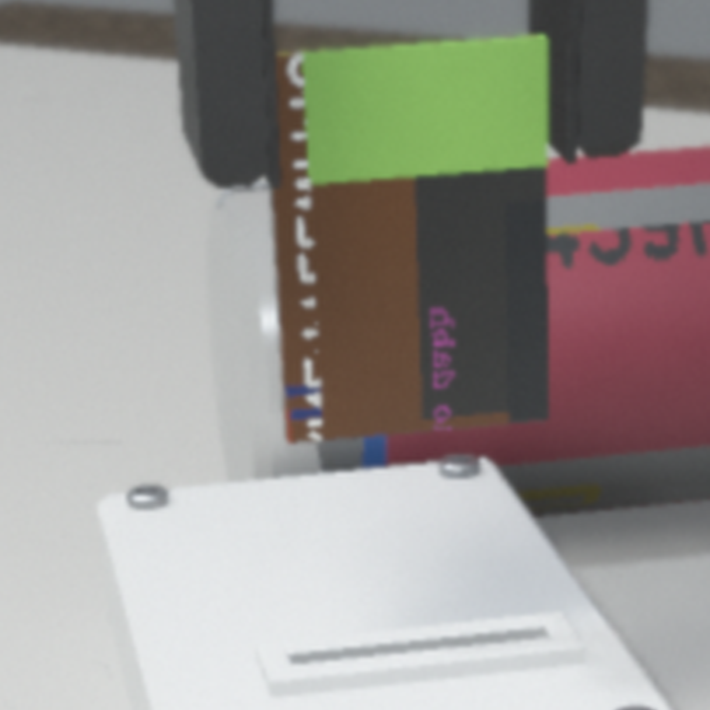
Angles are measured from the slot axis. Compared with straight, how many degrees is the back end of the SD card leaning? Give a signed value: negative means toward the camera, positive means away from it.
+5°
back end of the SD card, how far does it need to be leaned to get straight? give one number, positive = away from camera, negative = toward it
-5°
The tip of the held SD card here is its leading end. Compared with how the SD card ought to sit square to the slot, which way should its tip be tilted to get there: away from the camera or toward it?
Away from the camera
